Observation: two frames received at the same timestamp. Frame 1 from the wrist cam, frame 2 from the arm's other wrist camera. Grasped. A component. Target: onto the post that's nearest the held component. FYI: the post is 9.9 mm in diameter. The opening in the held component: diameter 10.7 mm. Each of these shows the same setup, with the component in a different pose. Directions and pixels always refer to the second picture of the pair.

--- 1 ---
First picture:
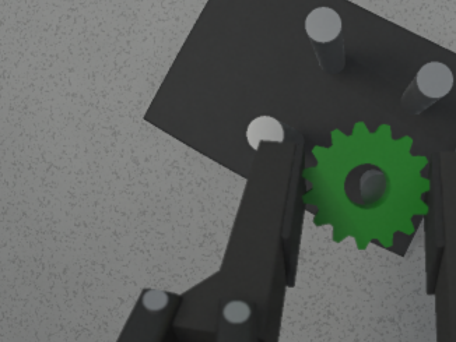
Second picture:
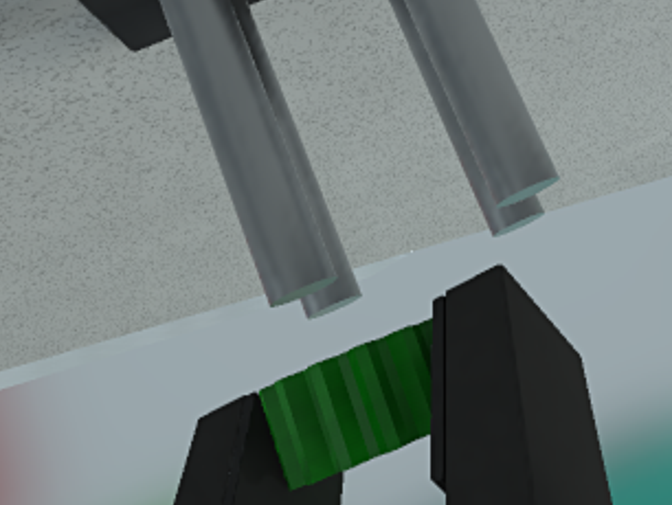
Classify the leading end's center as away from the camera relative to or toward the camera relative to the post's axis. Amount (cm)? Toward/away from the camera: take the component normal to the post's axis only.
0.03 cm away

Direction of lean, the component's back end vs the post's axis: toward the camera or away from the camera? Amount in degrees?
0.8° away

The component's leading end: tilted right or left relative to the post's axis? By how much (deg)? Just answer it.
2.1° right

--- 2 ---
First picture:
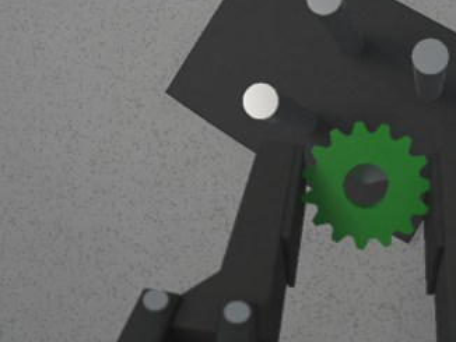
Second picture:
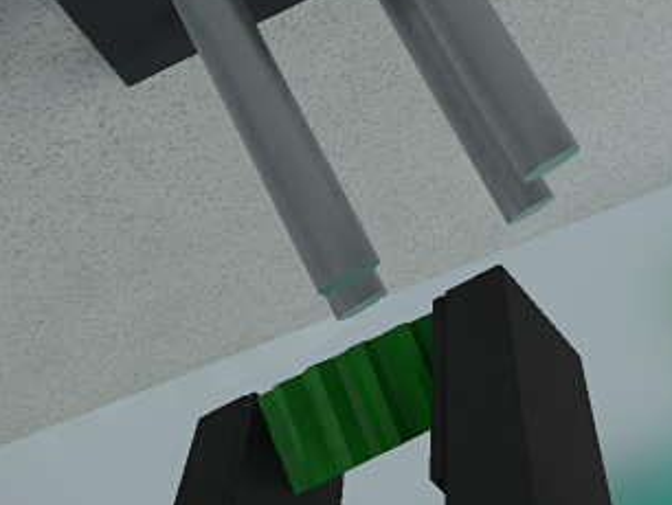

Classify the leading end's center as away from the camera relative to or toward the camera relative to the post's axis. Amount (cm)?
0.38 cm toward

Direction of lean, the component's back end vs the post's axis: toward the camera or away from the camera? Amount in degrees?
1.7° away

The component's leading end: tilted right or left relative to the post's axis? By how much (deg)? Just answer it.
5.0° right

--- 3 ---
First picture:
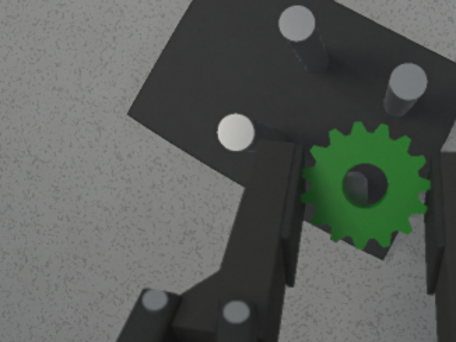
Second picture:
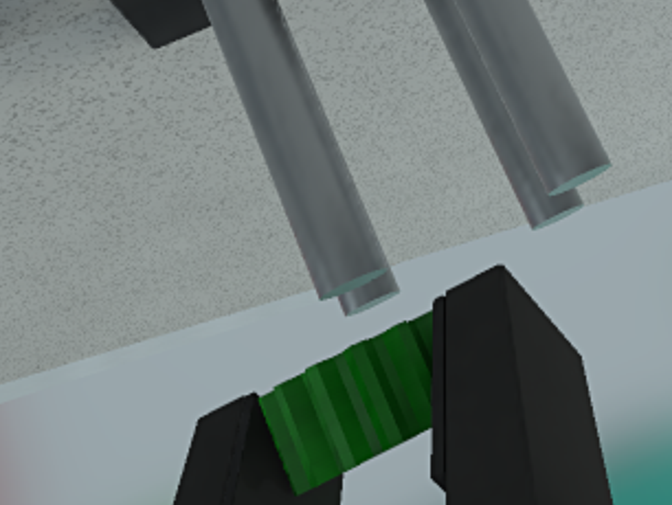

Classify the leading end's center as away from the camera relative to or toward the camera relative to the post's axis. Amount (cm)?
0.50 cm away

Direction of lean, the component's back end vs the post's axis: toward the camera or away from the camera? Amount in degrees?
0.5° toward

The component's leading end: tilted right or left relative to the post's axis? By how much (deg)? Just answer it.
0.9° left

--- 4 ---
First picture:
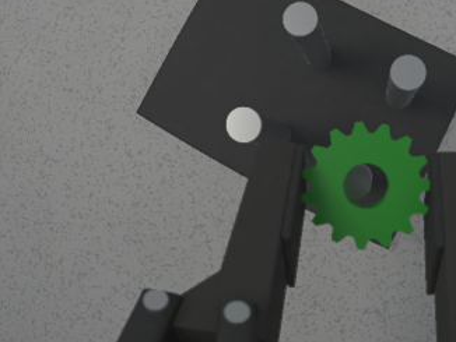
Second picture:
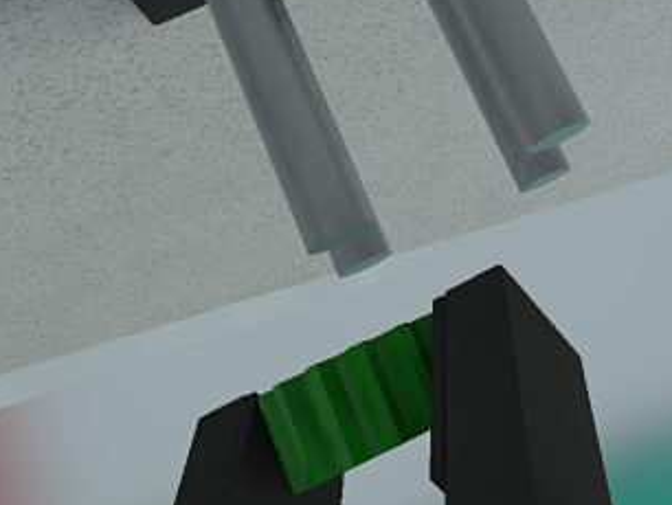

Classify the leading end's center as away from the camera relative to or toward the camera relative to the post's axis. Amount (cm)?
0.19 cm away

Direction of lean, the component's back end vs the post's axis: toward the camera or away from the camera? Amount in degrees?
0.3° away

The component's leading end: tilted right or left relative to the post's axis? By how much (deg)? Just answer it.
0.4° right
